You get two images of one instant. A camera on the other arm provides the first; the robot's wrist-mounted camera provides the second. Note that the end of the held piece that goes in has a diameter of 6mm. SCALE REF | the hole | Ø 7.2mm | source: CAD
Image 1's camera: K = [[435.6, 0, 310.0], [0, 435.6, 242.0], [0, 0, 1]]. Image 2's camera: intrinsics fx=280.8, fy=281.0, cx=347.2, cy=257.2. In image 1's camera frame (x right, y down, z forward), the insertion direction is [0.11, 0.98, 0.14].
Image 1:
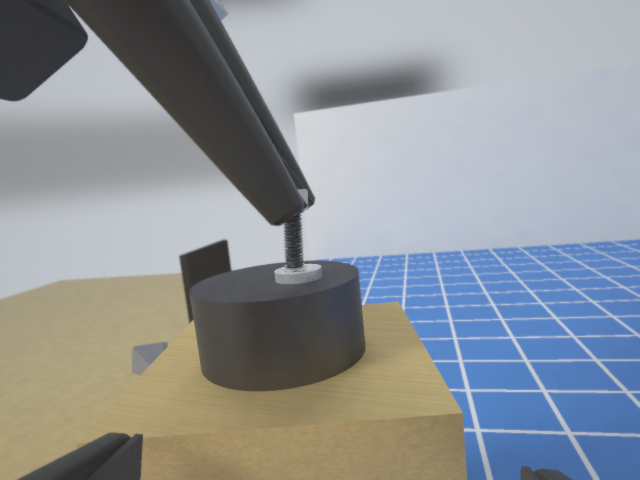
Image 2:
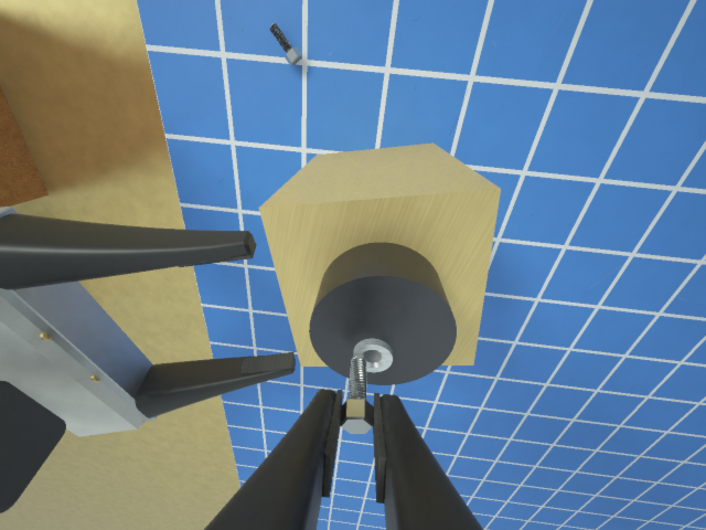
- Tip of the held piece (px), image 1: (294,267)
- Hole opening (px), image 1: (297,268)
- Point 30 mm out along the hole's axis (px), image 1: (286,171)
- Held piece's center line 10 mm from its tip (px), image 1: (293,234)
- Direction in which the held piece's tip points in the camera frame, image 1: [0.04, 0.99, 0.13]
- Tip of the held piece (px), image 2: (358,361)
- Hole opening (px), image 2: (372,359)
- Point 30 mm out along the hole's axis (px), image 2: (372,444)
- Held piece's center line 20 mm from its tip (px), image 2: (357,416)
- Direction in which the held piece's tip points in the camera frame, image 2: [0.06, -0.54, 0.84]
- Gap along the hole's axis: 1.4 mm
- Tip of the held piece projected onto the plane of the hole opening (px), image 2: (358,358)
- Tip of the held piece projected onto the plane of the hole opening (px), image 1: (295,272)
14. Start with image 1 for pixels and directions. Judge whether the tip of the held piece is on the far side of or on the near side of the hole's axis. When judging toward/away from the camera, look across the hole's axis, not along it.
Near side
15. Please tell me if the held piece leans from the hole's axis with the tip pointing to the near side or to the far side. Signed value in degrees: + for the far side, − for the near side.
-1
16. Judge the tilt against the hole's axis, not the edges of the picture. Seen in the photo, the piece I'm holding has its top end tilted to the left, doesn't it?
No
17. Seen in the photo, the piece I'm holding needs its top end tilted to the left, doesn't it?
Yes
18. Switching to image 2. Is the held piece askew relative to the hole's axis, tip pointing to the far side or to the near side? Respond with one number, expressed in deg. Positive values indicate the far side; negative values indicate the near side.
-4
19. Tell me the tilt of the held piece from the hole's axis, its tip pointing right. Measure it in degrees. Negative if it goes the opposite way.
-1
